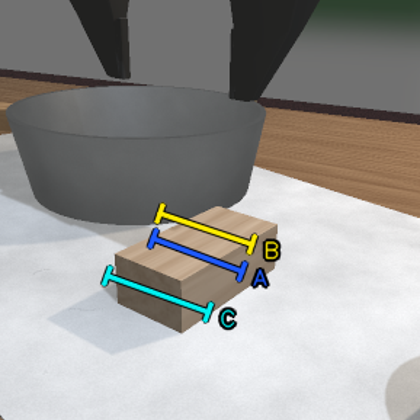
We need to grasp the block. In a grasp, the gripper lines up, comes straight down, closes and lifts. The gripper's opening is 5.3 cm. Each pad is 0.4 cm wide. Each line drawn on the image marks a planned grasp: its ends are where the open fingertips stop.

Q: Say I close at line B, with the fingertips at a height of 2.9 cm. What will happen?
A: The fingers miss it, and close on air.
